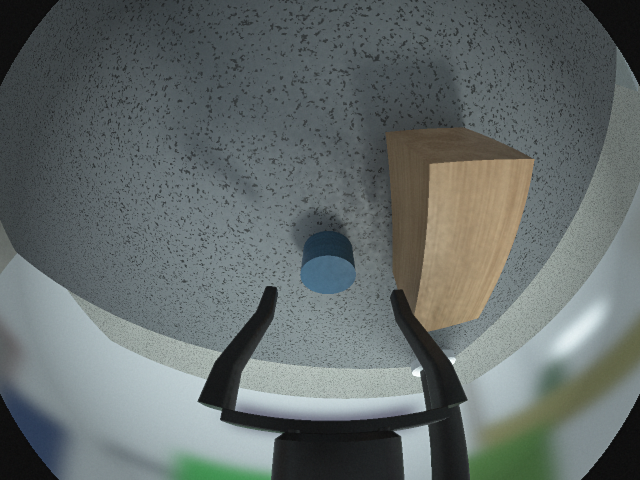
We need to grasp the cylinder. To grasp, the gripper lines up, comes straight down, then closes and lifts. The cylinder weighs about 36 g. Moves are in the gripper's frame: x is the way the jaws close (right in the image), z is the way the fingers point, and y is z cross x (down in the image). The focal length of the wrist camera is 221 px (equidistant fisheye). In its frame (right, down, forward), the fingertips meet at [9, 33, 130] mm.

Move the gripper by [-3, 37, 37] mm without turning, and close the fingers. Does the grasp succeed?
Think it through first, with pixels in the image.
Open fingertips: [285, 285] and [368, 288]
Their height above the table: 22 mm
Way in: clear.
The fingers overlap it by 8 mm from their tips.
They only catch its edge, so the first finger pushes it aside.
Answer: No

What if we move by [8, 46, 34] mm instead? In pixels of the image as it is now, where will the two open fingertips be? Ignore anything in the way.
[298, 295] and [378, 297]

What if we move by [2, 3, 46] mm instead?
[290, 247] and [380, 250]

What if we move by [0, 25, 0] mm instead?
[281, 314] and [382, 316]

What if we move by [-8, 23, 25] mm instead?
[276, 285] and [367, 288]

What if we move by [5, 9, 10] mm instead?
[288, 289] and [391, 291]

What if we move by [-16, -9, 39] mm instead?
[264, 240] and [361, 243]

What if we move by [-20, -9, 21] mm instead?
[251, 256] and [358, 261]
